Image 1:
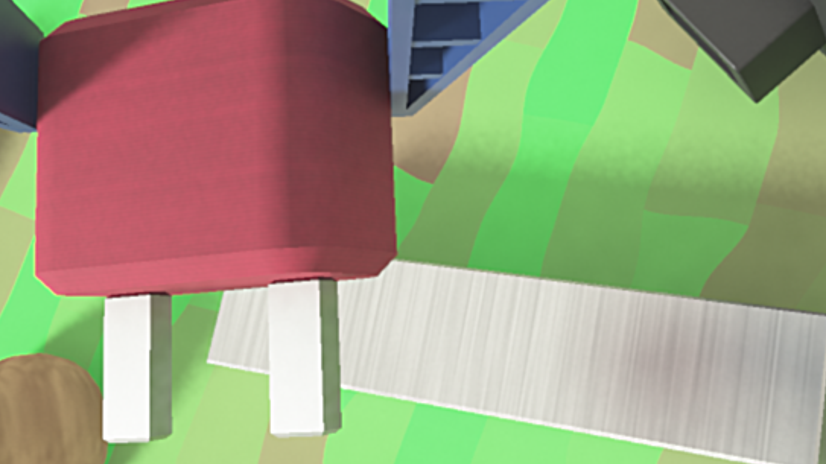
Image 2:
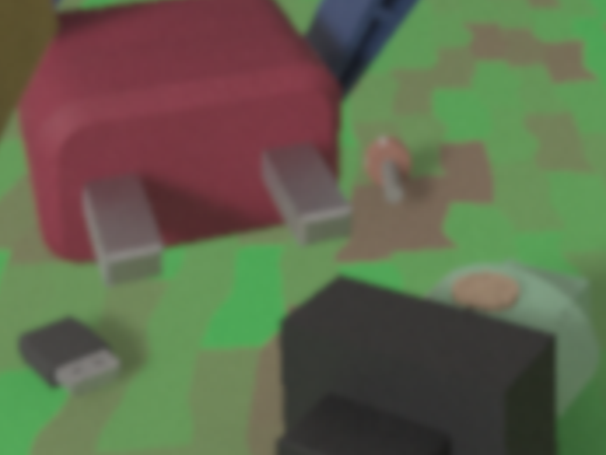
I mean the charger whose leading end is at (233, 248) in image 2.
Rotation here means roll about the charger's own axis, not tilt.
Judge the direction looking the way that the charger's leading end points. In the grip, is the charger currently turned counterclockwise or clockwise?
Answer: clockwise
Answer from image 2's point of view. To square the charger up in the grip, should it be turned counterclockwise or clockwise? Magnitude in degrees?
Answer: clockwise, 27°
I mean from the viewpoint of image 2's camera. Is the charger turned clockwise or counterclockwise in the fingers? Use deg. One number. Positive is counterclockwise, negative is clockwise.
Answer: 27
